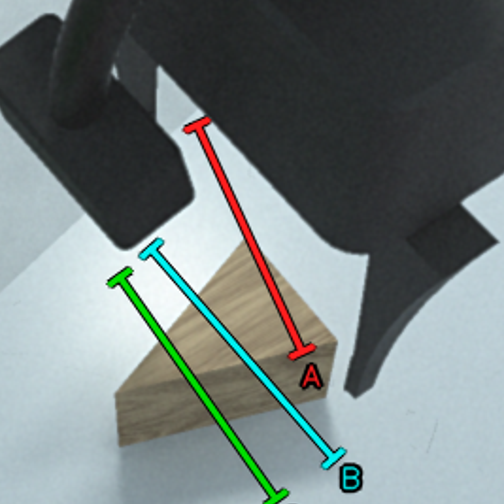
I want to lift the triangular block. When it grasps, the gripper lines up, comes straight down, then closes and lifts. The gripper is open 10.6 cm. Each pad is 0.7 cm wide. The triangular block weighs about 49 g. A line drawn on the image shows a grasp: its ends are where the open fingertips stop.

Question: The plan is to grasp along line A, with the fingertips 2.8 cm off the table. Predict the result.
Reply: A finger hits the triangular block on the way in.
